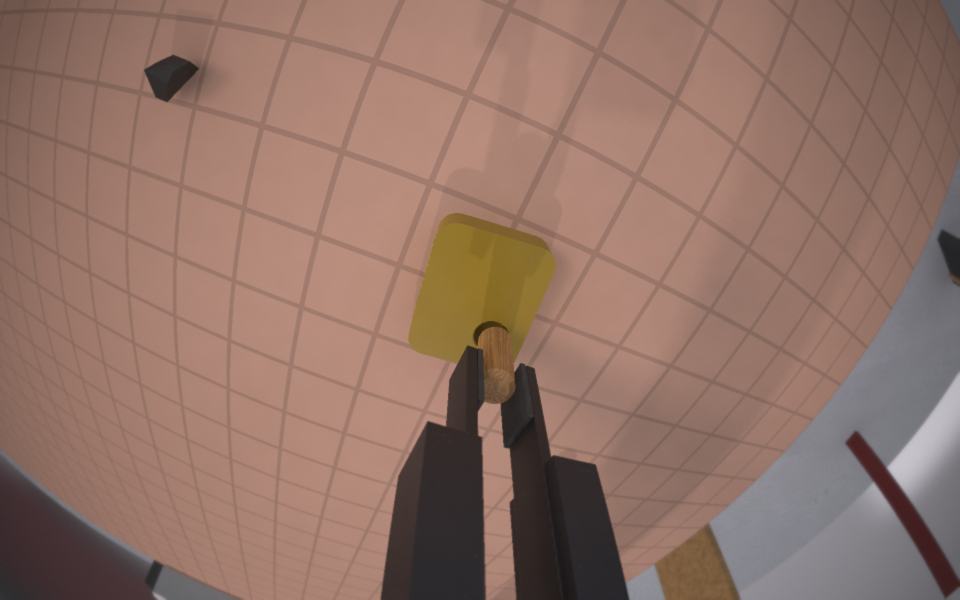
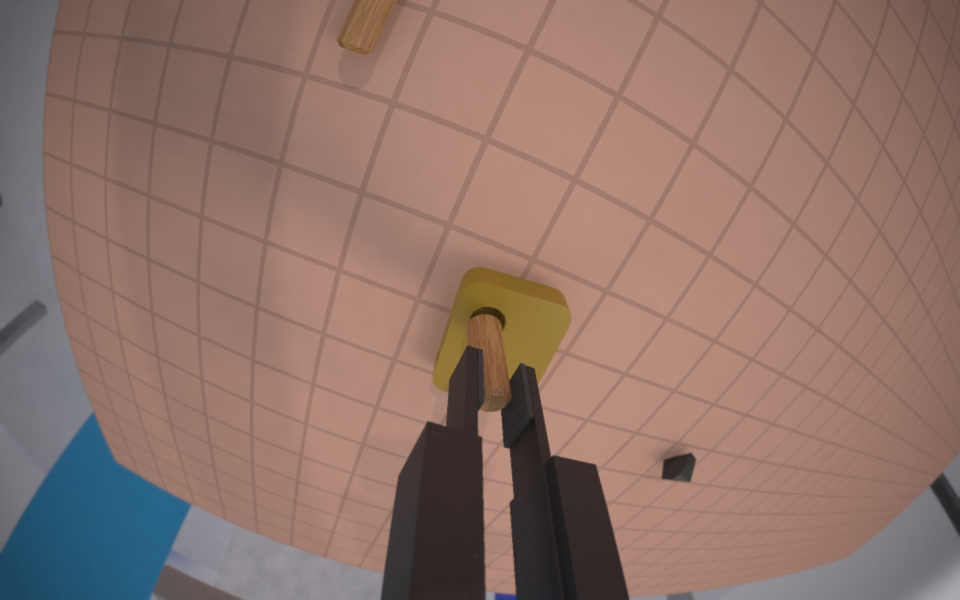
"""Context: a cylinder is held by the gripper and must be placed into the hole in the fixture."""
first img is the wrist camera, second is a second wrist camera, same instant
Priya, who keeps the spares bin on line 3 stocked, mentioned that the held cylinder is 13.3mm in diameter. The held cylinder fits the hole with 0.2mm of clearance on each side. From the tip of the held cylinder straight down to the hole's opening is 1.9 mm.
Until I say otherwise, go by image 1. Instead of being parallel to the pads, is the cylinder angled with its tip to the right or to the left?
Right
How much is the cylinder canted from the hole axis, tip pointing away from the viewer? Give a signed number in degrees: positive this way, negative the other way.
10
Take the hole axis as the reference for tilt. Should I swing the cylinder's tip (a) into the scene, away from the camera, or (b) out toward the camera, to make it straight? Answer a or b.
b
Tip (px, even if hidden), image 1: x=495, y=340
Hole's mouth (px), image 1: x=490, y=336
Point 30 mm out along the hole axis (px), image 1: x=495, y=384
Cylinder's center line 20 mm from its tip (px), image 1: x=494, y=363
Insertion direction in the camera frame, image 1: [-0.03, -0.47, 0.88]
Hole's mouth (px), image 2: x=487, y=322
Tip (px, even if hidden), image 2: x=483, y=323
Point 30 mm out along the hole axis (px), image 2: x=488, y=372
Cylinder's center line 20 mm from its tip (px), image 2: x=487, y=362
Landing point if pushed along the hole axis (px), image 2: x=483, y=321
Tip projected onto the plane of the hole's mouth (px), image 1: x=494, y=337
